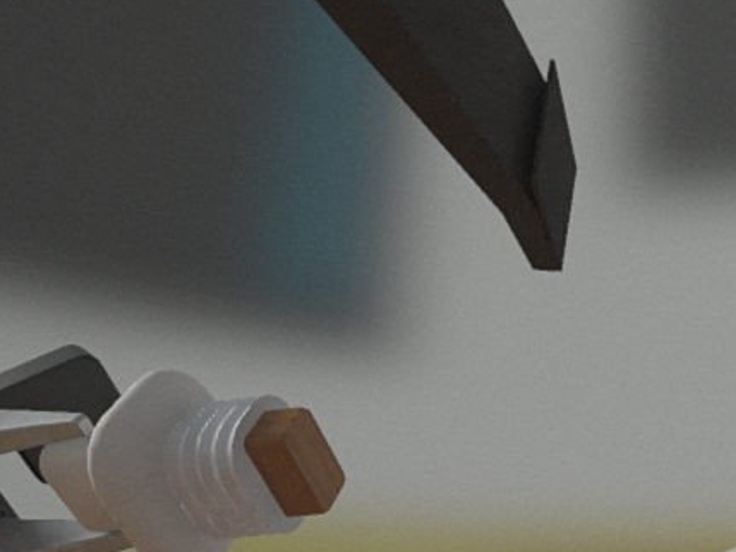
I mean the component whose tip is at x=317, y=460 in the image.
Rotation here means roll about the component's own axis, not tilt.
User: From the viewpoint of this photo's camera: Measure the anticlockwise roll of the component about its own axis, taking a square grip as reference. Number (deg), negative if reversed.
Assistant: 7
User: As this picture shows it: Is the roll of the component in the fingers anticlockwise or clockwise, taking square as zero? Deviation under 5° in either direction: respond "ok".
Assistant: anticlockwise
